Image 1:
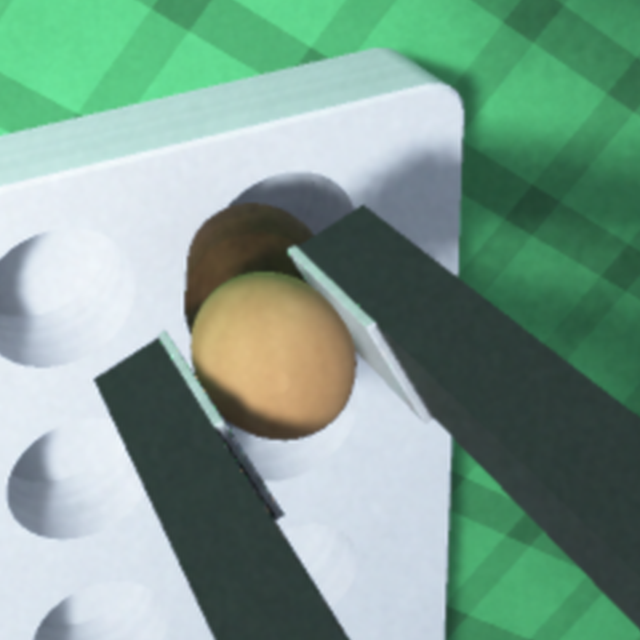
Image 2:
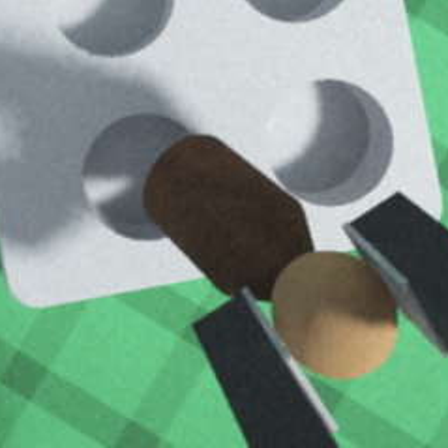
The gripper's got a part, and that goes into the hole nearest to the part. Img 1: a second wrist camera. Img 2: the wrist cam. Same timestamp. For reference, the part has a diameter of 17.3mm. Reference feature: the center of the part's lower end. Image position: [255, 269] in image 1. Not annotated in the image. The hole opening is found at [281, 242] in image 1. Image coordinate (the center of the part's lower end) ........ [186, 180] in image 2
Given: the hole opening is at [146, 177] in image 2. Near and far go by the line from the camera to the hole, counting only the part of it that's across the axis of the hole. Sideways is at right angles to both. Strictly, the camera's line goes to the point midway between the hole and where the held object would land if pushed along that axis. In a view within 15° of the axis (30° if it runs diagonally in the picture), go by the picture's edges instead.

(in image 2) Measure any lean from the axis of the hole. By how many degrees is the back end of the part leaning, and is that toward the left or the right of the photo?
26°, toward the right.
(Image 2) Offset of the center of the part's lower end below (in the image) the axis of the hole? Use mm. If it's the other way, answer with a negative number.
-0.5
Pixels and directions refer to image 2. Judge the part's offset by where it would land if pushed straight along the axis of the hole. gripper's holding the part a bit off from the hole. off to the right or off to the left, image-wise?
to the right
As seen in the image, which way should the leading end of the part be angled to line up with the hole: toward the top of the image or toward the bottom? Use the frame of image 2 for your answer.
bottom
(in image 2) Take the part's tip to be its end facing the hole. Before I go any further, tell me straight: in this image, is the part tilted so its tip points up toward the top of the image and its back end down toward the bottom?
Yes
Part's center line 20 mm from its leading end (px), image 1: [264, 315]
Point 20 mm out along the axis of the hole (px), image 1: [369, 342]
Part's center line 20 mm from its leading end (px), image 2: [266, 253]
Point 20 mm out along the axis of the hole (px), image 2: [161, 206]
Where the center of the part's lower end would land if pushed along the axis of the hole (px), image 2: [182, 174]
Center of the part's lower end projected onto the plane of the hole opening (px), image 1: [239, 249]
